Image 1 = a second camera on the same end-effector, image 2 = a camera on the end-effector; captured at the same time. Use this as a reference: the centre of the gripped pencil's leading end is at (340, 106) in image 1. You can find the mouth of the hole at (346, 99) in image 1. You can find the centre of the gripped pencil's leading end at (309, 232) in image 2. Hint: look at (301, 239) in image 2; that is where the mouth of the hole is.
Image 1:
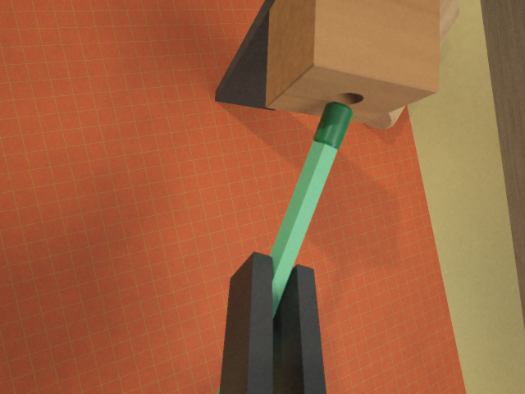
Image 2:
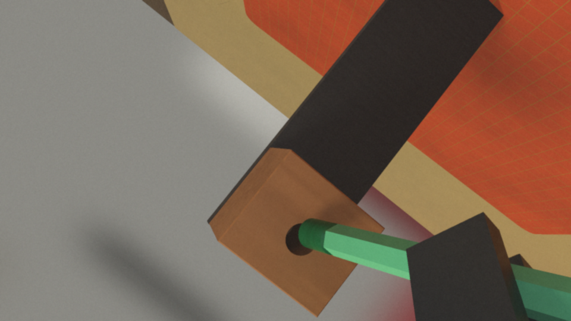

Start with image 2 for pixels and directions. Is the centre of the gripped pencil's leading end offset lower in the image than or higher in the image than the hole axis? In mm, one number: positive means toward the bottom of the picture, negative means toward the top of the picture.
-2.3

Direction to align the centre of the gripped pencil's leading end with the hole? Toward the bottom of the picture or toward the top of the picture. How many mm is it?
Down, 2.3 mm

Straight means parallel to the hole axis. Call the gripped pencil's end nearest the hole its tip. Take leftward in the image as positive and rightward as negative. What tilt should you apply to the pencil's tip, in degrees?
-19°
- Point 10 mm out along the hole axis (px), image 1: (345, 131)
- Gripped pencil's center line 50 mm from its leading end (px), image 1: (284, 253)
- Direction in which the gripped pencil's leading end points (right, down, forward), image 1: [0.35, -0.93, -0.04]
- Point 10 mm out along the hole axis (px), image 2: (309, 245)
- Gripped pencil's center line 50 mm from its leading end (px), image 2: (432, 266)
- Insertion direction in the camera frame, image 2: [-0.21, -0.04, 0.98]
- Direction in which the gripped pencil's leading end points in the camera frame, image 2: [-0.52, -0.04, 0.85]
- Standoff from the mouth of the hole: 1.3 mm
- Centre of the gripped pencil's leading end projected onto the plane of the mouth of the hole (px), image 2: (308, 231)
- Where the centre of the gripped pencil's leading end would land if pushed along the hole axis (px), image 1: (340, 102)
